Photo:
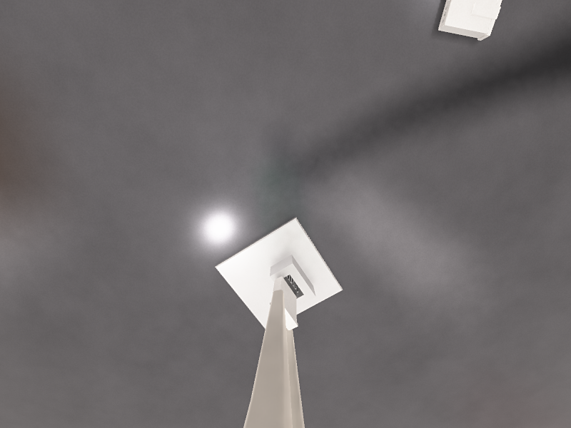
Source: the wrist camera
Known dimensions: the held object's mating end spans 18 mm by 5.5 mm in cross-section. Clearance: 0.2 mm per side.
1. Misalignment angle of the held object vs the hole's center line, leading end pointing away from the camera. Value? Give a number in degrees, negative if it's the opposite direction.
1
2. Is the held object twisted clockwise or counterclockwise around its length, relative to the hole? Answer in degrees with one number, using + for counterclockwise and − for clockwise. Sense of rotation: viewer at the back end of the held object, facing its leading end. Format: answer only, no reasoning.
0
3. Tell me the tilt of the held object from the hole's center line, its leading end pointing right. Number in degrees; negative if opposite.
3
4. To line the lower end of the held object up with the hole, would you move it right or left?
Right
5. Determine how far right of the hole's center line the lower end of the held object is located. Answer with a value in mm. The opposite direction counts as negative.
-5
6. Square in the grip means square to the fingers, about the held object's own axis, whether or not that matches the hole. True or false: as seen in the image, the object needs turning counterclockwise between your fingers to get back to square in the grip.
False
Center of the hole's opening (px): (293, 286)
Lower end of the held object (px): (285, 288)
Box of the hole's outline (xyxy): [282, 274, 304, 298]
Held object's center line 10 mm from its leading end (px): (285, 297)
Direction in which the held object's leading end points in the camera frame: [0.04, -0.26, 0.97]
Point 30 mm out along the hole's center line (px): (296, 319)
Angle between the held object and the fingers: 3°
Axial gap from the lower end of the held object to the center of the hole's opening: 2 mm
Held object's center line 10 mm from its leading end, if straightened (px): (285, 297)
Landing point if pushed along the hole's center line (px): (285, 286)
